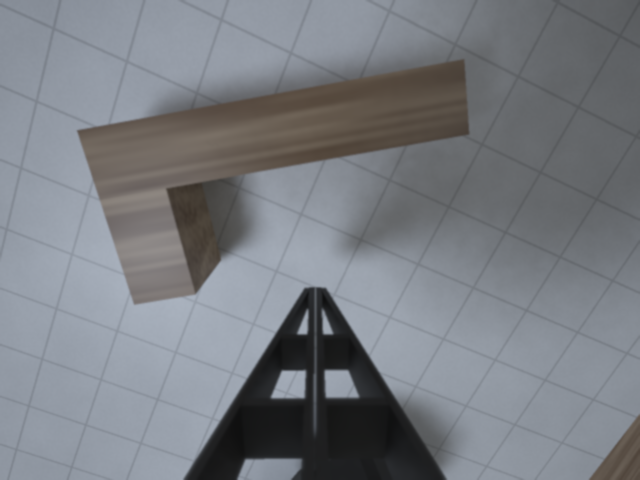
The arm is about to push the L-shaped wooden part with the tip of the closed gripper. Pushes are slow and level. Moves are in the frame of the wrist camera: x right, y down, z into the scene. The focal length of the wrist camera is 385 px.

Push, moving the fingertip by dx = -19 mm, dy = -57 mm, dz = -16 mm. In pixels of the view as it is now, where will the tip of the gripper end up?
(234, 65)

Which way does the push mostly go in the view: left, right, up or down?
up

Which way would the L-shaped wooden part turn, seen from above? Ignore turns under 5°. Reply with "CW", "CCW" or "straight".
CCW

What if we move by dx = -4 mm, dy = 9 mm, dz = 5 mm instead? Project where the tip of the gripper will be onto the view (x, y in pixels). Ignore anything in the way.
(303, 323)

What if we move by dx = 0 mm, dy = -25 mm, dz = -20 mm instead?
(314, 199)

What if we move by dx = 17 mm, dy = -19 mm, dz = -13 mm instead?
(383, 223)
